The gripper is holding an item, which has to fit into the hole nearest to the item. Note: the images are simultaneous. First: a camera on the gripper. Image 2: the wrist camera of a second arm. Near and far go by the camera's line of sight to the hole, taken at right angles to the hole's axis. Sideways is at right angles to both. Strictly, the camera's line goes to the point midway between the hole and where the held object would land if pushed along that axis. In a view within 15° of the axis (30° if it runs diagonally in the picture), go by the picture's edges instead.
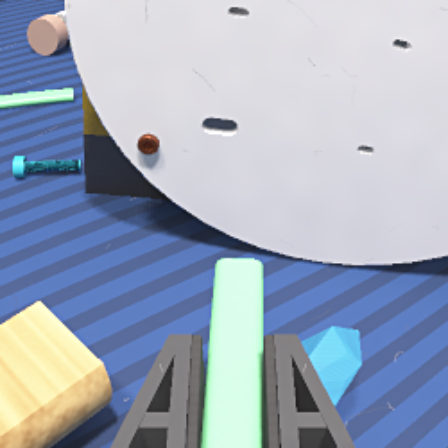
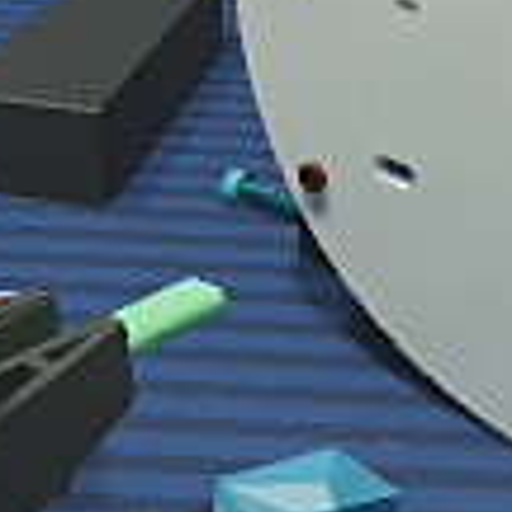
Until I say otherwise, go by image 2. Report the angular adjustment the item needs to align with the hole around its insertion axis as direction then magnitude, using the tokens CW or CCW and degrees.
CW 8
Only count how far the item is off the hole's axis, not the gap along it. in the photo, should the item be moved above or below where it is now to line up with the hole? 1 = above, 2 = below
1
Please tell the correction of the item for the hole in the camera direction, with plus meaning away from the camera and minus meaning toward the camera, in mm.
+3.6 mm
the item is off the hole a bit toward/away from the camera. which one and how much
toward, 3.6 mm
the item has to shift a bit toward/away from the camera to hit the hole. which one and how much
away, 3.6 mm
